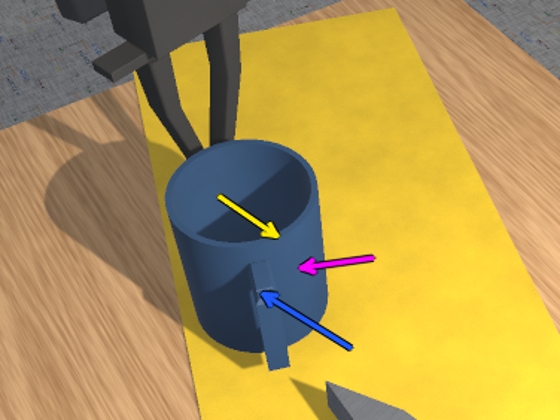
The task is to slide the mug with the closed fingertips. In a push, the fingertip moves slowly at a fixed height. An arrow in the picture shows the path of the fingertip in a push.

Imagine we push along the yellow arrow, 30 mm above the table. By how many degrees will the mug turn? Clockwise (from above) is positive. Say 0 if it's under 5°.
12
